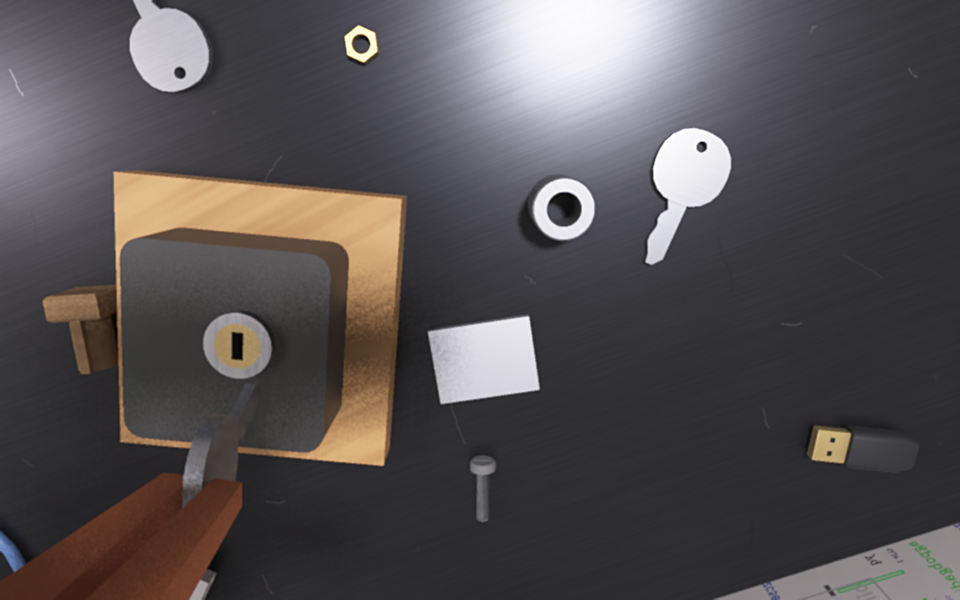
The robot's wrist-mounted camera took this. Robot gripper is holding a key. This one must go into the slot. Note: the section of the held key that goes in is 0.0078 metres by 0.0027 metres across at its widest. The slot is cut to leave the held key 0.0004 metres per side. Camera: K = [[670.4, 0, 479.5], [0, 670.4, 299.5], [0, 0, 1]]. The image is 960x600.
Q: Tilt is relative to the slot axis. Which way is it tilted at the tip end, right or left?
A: left
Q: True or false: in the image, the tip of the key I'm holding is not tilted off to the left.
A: False
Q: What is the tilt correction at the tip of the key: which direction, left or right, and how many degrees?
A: Right, 3°
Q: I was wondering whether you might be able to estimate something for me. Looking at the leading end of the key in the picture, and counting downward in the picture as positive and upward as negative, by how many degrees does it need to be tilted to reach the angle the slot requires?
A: +11°
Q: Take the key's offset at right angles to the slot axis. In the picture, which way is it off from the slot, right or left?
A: right
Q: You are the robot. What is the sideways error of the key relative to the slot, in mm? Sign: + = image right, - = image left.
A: +11 mm
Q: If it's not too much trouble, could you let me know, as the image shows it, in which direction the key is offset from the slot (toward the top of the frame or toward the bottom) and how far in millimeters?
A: Toward the bottom of the frame, 7 mm
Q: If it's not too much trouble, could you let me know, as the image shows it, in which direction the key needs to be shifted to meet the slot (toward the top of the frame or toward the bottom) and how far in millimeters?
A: Toward the top of the frame, 7 mm
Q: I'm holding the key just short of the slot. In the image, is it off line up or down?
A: down
